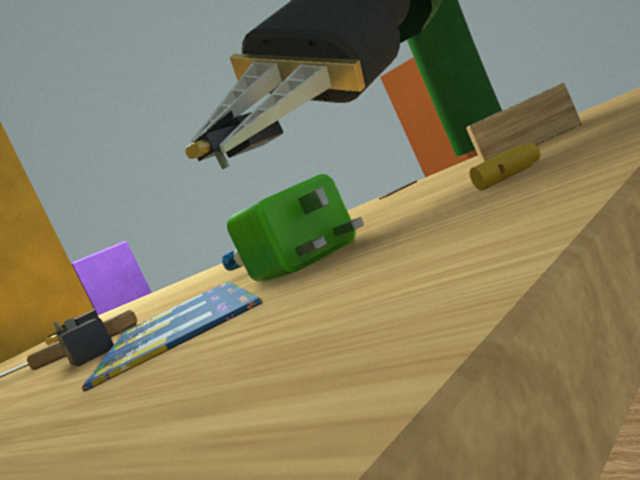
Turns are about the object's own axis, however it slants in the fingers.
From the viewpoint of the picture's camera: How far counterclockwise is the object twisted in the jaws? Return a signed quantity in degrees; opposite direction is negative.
29
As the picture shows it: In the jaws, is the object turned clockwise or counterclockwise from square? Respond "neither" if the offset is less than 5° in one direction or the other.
counterclockwise
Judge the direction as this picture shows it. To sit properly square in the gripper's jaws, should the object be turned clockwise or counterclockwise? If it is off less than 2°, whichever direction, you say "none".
clockwise
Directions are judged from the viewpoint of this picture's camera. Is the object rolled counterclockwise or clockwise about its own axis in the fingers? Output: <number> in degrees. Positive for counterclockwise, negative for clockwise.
29
